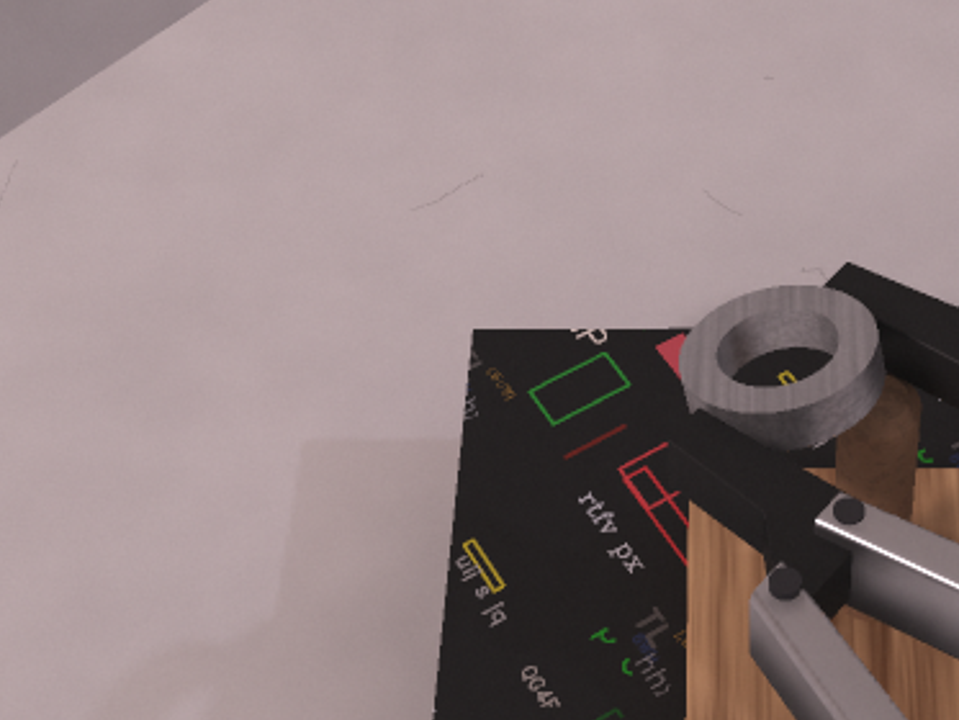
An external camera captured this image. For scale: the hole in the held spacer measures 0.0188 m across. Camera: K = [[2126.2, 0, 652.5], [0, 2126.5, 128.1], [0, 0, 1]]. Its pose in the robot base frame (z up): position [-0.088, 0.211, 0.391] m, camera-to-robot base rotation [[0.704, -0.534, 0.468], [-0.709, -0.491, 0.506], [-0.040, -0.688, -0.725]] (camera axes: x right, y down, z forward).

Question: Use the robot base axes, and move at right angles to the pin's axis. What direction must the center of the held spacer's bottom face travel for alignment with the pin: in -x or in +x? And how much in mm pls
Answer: 11.0 mm +x
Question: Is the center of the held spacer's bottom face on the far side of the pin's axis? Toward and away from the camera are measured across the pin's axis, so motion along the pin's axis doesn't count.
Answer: no
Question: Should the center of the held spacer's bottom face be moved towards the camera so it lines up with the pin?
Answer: no
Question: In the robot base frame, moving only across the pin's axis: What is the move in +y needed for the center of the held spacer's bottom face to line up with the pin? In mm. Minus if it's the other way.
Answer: -9.5
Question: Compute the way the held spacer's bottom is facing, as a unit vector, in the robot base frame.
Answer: [-0.06, -0.30, -0.95]
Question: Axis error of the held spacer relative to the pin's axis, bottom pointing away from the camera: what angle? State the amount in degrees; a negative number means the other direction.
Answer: -14
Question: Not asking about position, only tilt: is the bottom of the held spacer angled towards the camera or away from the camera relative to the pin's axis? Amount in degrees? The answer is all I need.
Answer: 14° towards
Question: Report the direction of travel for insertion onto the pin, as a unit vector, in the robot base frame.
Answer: [0.00, 0.00, -1.00]
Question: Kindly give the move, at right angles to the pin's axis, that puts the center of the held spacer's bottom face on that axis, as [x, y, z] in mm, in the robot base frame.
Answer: [11.0, -9.5, 0.0]
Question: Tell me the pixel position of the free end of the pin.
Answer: (880, 397)
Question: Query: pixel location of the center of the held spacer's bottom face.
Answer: (786, 386)
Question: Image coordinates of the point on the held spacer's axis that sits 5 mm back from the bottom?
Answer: (780, 360)
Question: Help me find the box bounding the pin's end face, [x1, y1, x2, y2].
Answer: [851, 374, 908, 420]
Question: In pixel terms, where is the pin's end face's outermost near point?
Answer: (879, 420)
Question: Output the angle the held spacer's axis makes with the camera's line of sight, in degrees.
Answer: 52
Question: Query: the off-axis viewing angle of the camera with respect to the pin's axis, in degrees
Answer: 36
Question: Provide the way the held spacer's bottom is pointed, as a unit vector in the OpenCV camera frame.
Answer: [0.21, 0.83, 0.51]
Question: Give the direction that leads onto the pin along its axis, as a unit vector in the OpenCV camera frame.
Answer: [0.04, 0.69, 0.72]
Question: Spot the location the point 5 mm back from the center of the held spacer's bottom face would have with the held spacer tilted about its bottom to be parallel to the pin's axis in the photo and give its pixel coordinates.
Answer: (786, 366)
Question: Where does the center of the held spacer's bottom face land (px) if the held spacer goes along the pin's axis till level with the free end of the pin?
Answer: (786, 405)
